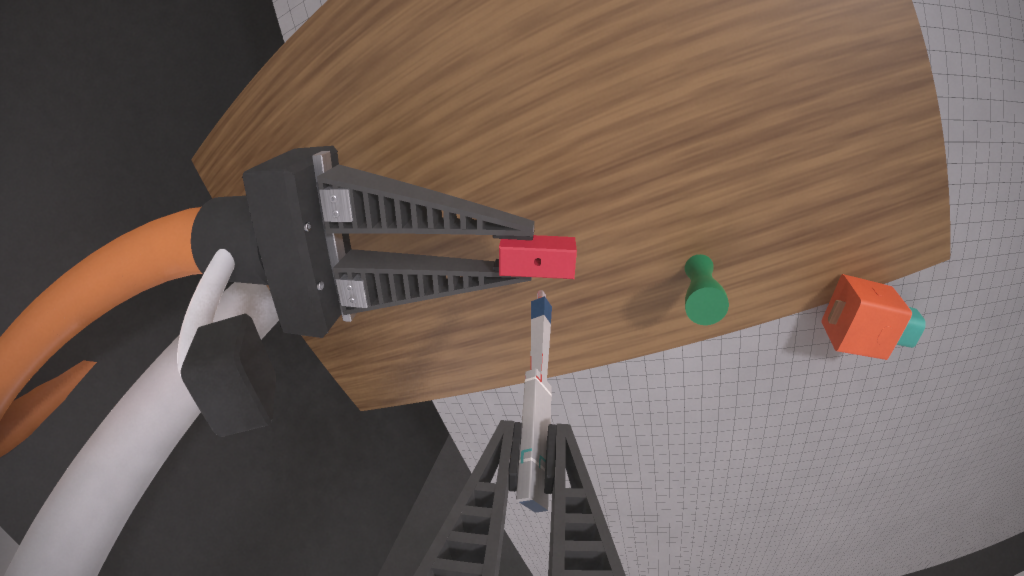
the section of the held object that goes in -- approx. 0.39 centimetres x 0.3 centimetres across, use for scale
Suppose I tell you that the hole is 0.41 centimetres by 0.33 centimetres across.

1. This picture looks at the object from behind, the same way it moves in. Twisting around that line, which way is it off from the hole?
Counterclockwise.
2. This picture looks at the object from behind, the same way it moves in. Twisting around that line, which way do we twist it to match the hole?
Clockwise.
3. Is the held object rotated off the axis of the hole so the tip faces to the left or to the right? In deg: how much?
0°
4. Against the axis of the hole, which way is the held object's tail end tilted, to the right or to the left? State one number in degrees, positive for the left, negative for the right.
0
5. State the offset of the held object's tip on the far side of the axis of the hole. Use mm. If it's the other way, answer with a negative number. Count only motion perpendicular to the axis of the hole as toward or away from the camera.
2
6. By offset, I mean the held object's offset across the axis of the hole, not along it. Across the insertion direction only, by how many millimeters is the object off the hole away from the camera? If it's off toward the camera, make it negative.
+2 mm
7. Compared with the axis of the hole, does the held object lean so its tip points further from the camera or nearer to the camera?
Nearer
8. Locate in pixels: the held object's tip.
(541, 293)
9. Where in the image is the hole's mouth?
(538, 262)
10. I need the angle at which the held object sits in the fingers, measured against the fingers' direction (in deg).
9°
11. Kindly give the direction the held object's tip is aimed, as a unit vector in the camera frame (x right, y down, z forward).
[0.07, -0.64, 0.76]
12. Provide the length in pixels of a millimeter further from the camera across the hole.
1.9
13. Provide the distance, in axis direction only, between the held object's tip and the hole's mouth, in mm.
25 mm
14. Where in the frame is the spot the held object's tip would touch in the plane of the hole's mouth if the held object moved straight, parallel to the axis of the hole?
(543, 265)
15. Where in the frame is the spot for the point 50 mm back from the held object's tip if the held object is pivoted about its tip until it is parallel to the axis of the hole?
(538, 374)
